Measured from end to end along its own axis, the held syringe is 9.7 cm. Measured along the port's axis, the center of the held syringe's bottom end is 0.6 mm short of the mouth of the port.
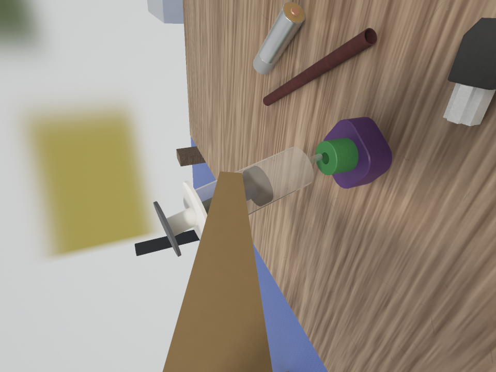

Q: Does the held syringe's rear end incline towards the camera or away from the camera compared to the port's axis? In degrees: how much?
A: Towards, 1 degree
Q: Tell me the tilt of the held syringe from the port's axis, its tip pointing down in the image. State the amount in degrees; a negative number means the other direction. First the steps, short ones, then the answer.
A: Tip at (320,156)
50 mm back along its center line: (249,190)
If it were straight, that would be at (242,169)
The difference has a component of 20.9 px down in the image
At about 1.88 px/mm, that's 20.9 / 1.88 = 11.1 mm
Its rear end leans asin(11.1 / 50) = 13° that way, so its tip points up in the image
Answer: -13
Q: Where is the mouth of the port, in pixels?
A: (325,158)
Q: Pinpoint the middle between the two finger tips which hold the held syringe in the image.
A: (228,196)
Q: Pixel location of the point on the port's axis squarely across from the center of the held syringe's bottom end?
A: (324,158)
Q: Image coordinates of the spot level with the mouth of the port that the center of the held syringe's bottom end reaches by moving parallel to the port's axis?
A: (321,156)
